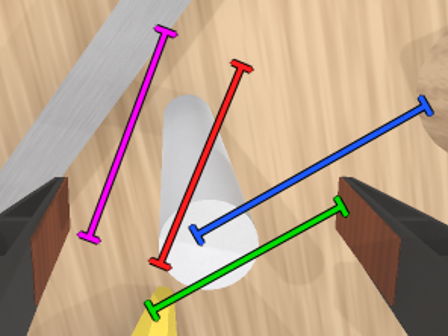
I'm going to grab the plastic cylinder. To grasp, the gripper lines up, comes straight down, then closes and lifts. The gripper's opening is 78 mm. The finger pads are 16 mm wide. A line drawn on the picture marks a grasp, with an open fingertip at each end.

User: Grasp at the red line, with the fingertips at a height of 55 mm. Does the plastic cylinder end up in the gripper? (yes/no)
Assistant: yes
